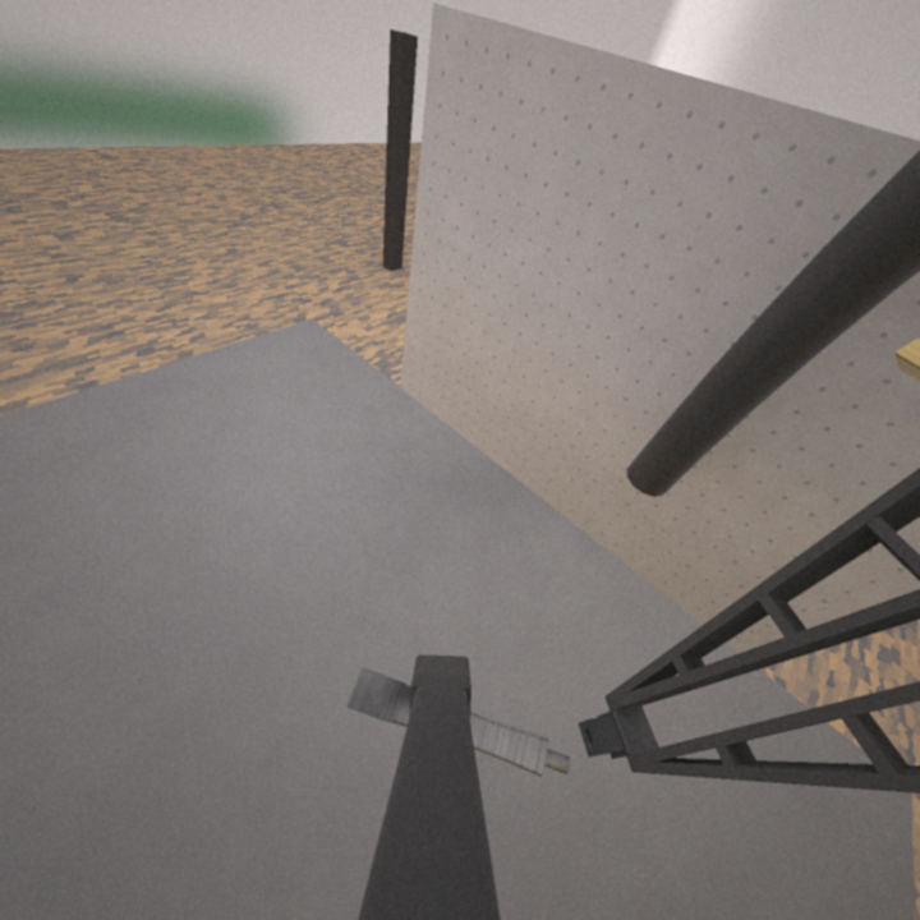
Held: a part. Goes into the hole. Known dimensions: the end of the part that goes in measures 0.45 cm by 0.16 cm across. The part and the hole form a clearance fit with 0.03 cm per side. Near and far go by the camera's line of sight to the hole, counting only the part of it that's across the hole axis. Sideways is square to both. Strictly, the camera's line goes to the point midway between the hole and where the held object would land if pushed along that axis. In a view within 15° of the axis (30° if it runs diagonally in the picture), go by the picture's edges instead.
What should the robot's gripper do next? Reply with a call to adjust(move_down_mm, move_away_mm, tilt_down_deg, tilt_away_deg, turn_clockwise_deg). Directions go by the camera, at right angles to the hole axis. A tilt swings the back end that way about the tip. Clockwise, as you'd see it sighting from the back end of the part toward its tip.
adjust(-5.6, 0.8, 21, -1, -21)

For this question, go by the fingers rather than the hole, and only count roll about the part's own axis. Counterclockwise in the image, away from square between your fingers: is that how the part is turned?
Yes

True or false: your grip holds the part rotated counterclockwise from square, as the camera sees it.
True

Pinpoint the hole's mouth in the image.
(588, 737)

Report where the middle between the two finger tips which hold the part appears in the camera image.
(440, 711)

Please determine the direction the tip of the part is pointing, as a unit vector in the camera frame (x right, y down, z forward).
[0.89, 0.43, 0.15]

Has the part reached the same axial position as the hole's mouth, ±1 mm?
no

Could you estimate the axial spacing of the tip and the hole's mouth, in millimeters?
11.2 mm

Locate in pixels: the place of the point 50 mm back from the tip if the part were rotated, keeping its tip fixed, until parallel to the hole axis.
(405, 796)

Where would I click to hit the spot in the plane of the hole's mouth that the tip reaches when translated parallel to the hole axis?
(596, 760)
